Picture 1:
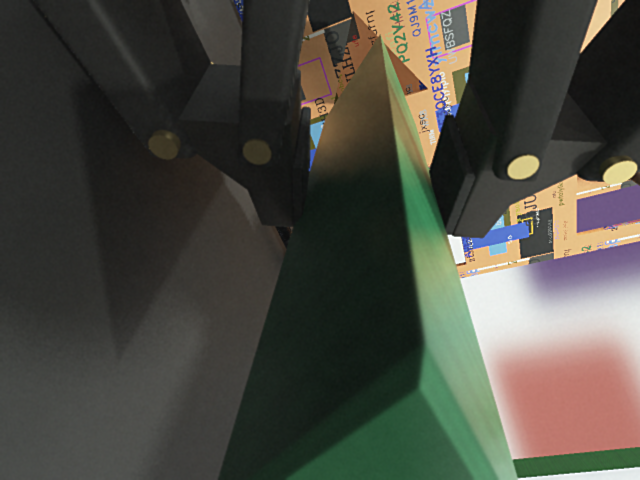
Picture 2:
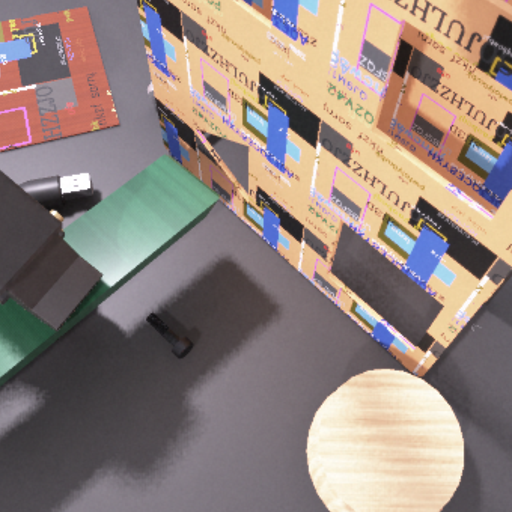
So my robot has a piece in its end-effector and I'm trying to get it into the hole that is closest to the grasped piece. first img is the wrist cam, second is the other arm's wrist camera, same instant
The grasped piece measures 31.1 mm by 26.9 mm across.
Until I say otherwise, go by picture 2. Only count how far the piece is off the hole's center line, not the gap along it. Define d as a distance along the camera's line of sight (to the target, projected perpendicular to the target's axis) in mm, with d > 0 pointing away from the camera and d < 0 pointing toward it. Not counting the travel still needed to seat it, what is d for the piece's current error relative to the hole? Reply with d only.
-0.8
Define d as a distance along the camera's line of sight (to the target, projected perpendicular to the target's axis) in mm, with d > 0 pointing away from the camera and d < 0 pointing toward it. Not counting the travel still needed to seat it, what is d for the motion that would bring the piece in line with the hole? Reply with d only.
0.8
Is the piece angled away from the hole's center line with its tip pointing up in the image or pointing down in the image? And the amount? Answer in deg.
Up, 1 deg
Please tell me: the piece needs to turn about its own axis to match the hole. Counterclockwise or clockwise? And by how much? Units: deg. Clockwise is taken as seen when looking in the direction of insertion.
Counterclockwise, 22 deg
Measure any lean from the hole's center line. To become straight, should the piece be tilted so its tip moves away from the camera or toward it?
It should be tilted so its tip moves away from the camera.
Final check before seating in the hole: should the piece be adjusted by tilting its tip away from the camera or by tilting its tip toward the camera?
It should be adjusted by tilting its tip 2° away from the camera.
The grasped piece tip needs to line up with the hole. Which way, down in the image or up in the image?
Up
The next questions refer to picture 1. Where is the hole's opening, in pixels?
(370, 76)
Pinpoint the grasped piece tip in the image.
(373, 93)
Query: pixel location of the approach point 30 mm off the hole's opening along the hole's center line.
(374, 97)
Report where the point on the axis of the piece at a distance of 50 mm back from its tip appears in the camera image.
(374, 151)
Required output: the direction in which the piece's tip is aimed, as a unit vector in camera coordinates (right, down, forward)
[0.11, -0.57, 0.81]
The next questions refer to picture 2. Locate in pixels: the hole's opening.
(228, 159)
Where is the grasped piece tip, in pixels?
(198, 188)
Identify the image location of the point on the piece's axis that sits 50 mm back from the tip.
(88, 276)
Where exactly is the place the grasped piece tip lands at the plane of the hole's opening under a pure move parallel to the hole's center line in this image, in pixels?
(232, 162)
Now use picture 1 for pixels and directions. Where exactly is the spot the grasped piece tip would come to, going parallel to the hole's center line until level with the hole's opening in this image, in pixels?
(371, 81)
